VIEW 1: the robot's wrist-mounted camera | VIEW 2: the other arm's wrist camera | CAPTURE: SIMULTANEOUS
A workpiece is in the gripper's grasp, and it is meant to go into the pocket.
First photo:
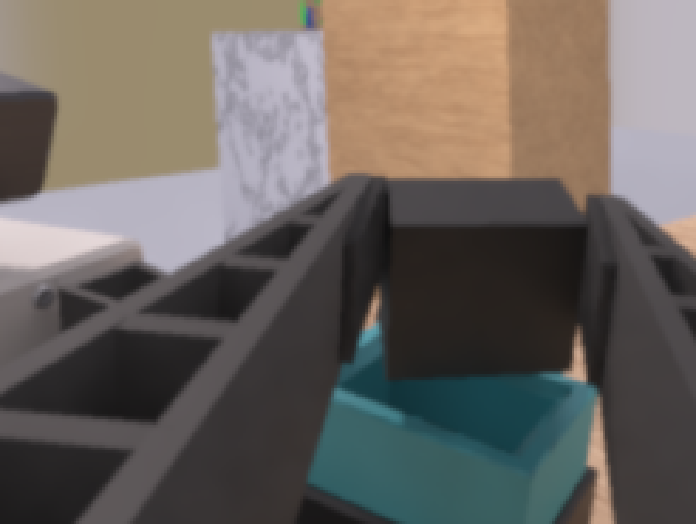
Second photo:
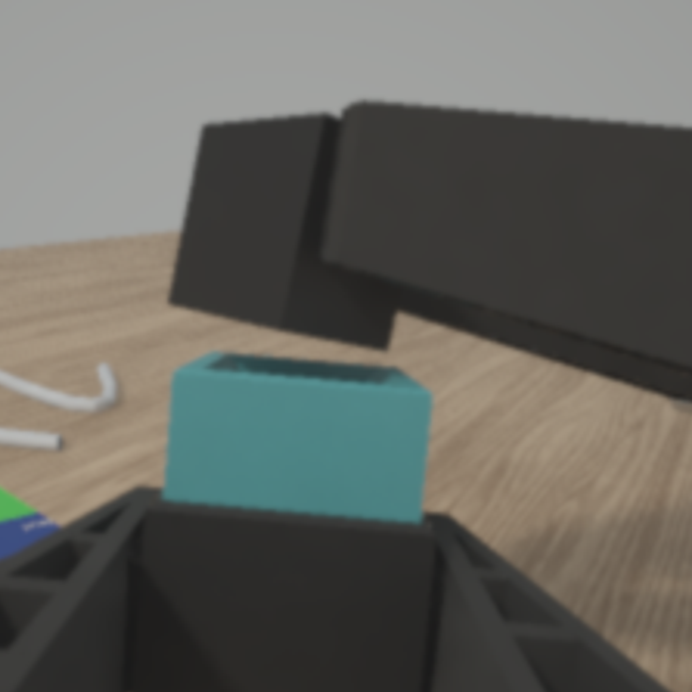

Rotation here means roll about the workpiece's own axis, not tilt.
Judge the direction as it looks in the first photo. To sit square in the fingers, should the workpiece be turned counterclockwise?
No
